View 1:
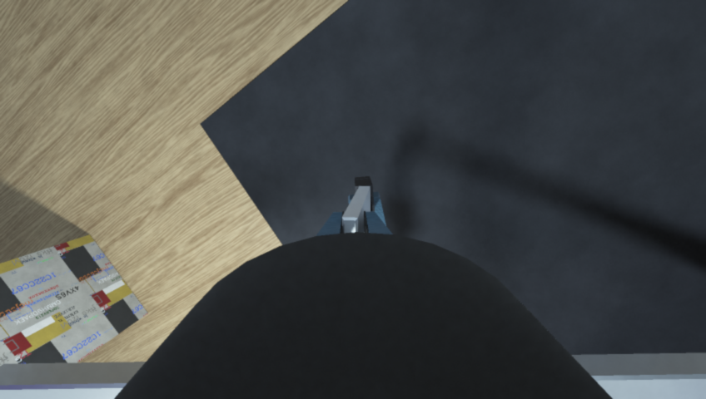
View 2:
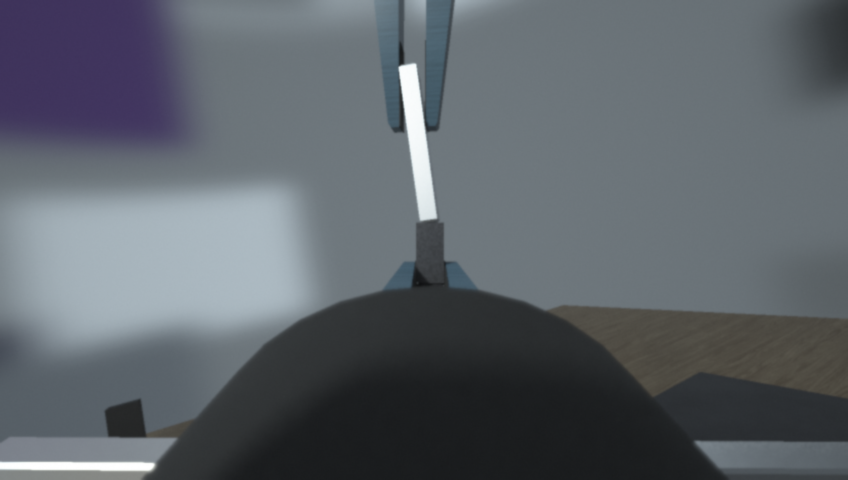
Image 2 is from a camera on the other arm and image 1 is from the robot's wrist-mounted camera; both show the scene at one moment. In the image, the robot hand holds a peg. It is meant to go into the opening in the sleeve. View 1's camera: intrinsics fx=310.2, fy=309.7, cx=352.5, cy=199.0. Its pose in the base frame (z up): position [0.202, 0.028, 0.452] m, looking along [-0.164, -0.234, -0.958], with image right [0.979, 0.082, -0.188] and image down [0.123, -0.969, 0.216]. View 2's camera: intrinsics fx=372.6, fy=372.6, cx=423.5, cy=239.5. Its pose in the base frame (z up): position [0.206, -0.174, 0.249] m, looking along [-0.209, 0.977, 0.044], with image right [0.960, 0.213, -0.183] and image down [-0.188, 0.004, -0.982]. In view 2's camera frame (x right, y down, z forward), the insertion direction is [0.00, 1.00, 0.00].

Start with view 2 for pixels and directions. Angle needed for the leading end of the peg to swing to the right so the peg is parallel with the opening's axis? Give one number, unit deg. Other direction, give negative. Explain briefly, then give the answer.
Leading end at (430, 222)
50 mm back along its center line: (415, 107)
If it were straight, that would be at (431, 106)
The difference has a component of 16.3 px to the left
At about 2.32 px/mm, that's 16.3 / 2.32 = 7.0 mm
Its rear end leans asin(7.0 / 50) = 8° that way, so its leading end points to the right
So: -8
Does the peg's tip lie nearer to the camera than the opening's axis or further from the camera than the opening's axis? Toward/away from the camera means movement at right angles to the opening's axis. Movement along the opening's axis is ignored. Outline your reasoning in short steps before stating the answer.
View 2: leading end at (430, 222), opening at (430, 223)
View 1: leading end at (364, 199), opening at (365, 201)
Let g be the gap along the axis, d the offset away from view 2's camera, and s the offset to the right in view 2
s ≈ 0.0 mm
In view 2 it looks 0.5 mm out along the axis: 1.0 g - 0.05 d = 0.5
In view 1 it looks -1.7 mm out along the axis: 0.25 g - 0.97 d + 0.06 s = -1.7
Solving: g = 0.6 mm, d = 1.9 mm
So: Further
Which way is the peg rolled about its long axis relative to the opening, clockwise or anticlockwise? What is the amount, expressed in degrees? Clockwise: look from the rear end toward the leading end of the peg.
4° clockwise
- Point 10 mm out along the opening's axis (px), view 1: (365, 205)
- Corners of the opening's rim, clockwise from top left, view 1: (357, 188), (370, 186), (372, 215), (359, 216)
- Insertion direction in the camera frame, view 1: [0.00, -0.24, 0.97]
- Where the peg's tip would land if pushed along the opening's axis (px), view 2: (430, 224)
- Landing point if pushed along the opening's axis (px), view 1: (364, 198)
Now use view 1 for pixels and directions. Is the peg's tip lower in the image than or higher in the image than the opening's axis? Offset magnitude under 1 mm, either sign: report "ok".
Higher
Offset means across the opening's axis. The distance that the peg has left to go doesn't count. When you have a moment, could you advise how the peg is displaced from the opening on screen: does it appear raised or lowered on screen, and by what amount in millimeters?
Raised, 1.9 mm
